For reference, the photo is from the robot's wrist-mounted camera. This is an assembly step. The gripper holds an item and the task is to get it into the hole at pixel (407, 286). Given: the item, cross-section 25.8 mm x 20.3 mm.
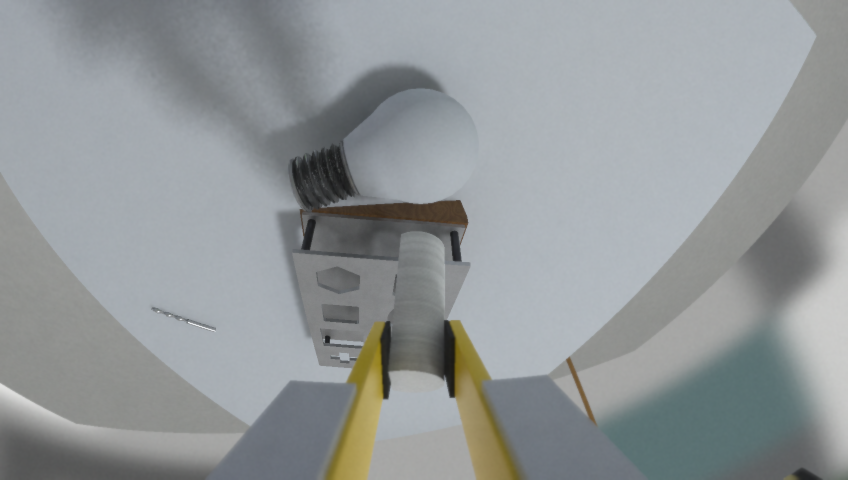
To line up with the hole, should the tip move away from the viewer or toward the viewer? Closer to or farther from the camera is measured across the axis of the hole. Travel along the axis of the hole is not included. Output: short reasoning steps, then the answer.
Tip at [417, 249], hole at [407, 286]
Gap along the axis ≈ 4.9 mm
Pushed straight in, it lands at [417, 241]
Its miss has a component of 43.8 px toward the viewer
Scale that way ≈ 1.13 px/mm
Offset = 43.8 / 1.13 = 38.8 mm
=> Away
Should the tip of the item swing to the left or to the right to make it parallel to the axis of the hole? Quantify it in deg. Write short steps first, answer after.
Tip at [417, 249]
50 mm back along its center line: [411, 346]
If it were straight, that would be at [420, 347]
The difference has a component of 8.1 px to the left
At about 2.53 px/mm, that's 8.1 / 2.53 = 3.2 mm
Its back end leans asin(3.2 / 50) = 4° that way, so its tip points to the right
=> Left, 4°
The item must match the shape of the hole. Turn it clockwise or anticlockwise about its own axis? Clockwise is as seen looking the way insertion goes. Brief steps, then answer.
Across its tip, its midline runs from [396, 249] to [438, 250]
Matched to the hole, that would run from [396, 247] to [438, 252]
So it's rolled about 9° anticlockwise
=> Clockwise
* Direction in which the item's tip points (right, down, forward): [0.04, -0.74, 0.67]
